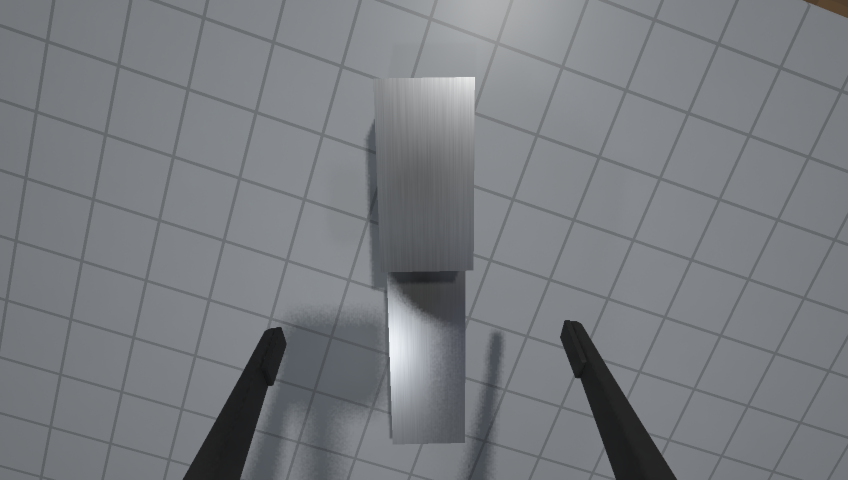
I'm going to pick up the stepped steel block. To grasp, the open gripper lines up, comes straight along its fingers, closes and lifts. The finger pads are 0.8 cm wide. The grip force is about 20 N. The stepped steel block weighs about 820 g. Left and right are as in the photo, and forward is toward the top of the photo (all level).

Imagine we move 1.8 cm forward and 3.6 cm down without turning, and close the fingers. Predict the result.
It's held firmly, and lifts cleanly.

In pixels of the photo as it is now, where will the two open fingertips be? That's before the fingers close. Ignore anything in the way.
[313, 249] and [531, 244]

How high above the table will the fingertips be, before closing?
2.0 cm

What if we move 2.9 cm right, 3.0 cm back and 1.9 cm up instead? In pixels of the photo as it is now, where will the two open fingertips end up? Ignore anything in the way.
[377, 468] and [686, 460]

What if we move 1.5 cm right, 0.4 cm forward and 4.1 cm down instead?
[355, 282] and [563, 278]
